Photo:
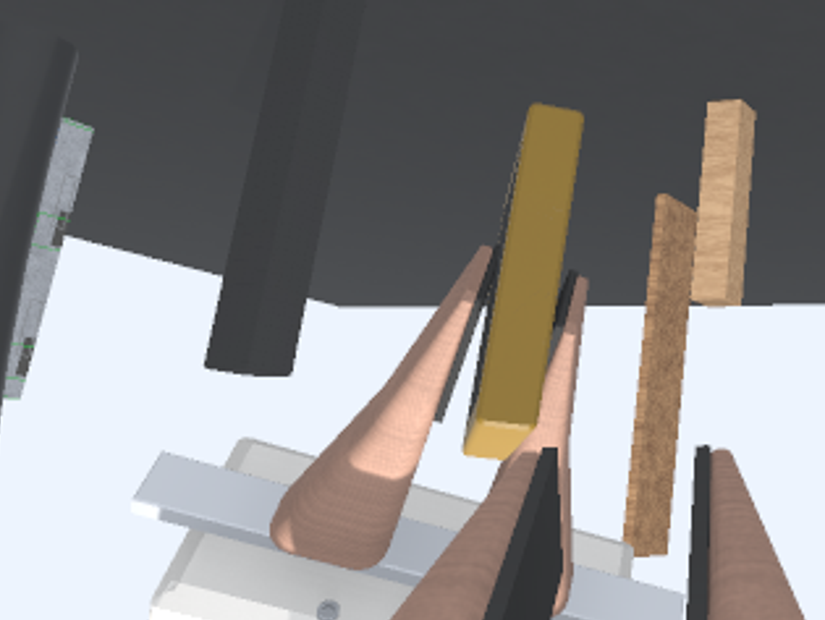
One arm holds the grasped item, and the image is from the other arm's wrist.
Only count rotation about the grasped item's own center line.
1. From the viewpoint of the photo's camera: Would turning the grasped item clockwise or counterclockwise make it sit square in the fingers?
clockwise
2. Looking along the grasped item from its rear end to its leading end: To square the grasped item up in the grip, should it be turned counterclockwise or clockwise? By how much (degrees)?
counterclockwise, 9.1°
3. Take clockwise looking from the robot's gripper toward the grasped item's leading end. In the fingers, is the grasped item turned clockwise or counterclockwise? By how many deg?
clockwise, 9.1°
